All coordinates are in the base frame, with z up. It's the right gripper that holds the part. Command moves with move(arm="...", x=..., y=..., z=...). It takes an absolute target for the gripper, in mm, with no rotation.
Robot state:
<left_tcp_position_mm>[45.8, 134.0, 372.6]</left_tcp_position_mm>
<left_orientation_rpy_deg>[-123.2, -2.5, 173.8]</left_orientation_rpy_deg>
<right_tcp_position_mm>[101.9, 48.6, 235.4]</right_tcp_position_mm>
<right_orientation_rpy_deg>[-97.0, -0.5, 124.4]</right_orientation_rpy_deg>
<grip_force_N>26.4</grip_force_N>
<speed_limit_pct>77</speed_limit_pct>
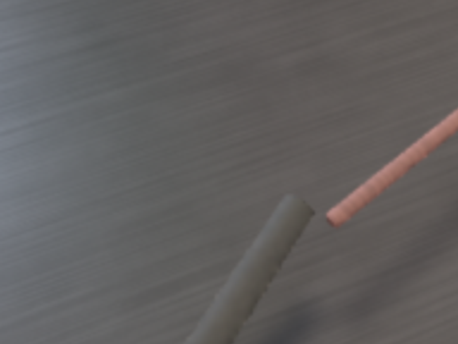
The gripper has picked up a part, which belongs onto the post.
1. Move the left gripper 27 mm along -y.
move(arm="left", x=45.8, y=107.0, z=372.6)
